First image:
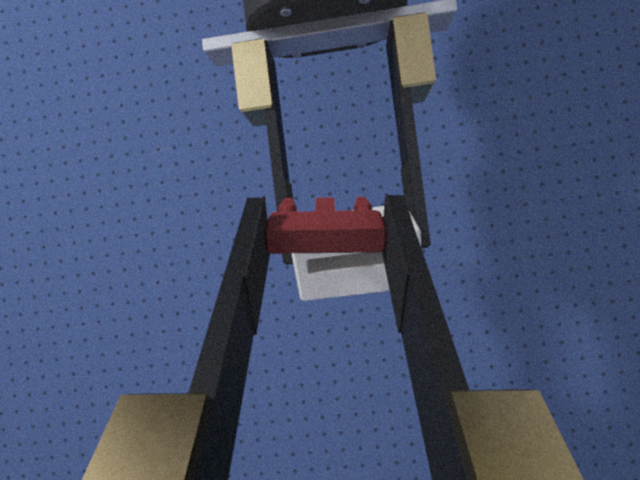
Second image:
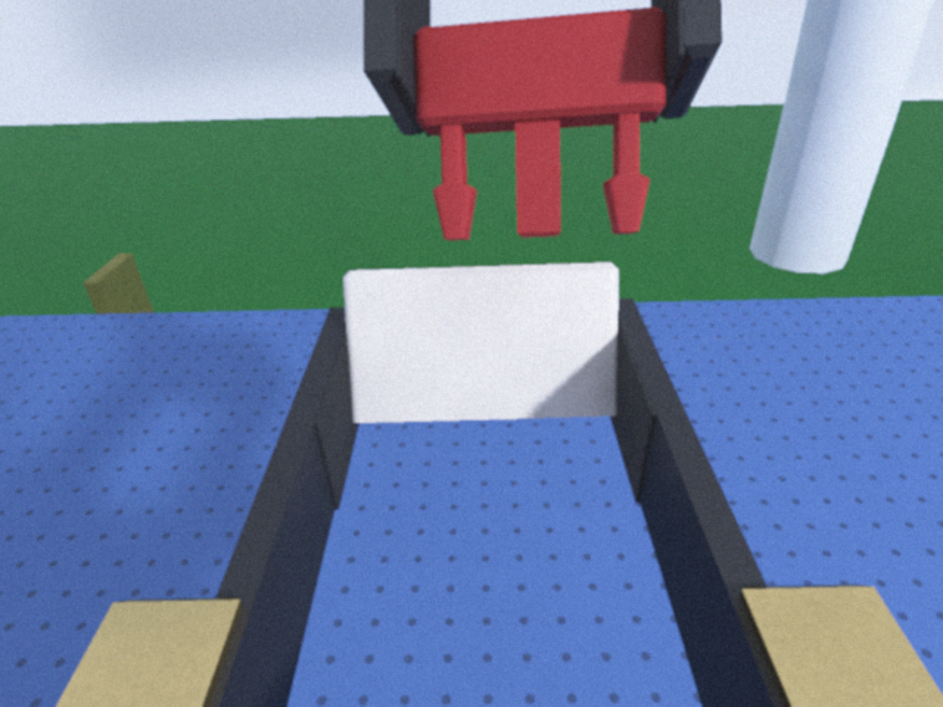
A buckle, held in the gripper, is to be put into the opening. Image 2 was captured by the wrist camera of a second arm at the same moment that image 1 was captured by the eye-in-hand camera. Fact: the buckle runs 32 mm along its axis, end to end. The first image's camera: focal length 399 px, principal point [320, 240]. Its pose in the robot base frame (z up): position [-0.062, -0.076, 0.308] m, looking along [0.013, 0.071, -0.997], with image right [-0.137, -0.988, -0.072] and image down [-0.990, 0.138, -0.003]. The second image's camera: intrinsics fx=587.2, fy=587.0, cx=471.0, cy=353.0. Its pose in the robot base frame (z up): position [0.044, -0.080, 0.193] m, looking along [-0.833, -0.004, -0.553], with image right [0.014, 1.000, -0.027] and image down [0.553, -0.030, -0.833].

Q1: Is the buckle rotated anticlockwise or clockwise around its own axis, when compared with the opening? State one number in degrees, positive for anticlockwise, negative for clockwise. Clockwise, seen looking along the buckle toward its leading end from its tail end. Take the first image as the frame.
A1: -6.9
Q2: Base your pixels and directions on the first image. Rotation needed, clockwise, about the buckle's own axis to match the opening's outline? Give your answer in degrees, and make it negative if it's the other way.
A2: -6.9
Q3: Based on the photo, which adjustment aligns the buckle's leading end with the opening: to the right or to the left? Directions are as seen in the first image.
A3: Right
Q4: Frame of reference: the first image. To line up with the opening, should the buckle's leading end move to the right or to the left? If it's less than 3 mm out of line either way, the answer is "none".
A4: Right
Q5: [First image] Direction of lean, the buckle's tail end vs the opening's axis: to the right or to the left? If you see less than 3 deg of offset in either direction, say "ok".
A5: ok
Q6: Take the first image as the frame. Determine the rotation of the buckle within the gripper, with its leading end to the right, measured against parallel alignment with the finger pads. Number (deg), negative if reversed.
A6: 0.0
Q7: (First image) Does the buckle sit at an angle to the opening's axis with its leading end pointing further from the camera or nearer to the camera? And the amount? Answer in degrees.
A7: 0.0 deg
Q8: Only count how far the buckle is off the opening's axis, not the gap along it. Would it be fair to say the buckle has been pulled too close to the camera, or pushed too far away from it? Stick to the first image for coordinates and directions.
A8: pulled
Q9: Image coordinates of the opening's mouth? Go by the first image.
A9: [347, 262]
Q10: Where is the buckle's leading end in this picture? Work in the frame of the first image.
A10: [325, 205]
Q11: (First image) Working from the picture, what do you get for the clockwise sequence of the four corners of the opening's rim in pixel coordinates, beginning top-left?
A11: [305, 259], [388, 249], [389, 264], [307, 274]
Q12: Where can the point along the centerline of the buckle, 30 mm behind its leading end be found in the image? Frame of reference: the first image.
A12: [325, 238]
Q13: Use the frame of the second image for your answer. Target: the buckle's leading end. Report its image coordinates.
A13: [539, 236]
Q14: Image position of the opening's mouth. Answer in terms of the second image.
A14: [499, 266]
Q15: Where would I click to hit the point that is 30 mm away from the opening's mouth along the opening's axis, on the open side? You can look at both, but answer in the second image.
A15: [496, 118]
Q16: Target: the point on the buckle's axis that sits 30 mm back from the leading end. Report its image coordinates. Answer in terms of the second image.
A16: [536, 41]
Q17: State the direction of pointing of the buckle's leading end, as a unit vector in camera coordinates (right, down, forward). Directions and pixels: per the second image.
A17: [0.03, 0.99, 0.14]
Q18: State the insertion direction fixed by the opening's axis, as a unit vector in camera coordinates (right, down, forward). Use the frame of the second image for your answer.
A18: [0.03, 0.99, 0.14]
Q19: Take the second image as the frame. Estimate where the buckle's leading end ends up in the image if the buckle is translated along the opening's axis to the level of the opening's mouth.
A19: [539, 264]
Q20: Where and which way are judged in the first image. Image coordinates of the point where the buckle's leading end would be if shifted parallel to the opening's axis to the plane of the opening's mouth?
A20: [325, 201]
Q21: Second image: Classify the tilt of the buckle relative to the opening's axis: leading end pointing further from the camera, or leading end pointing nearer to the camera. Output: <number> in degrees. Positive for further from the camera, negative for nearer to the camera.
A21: 0.0
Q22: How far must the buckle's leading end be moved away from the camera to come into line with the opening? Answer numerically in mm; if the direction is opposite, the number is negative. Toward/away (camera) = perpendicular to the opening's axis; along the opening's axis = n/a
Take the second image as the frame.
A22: 27.7
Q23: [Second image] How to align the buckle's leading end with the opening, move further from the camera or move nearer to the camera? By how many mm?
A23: Further, 27.7 mm
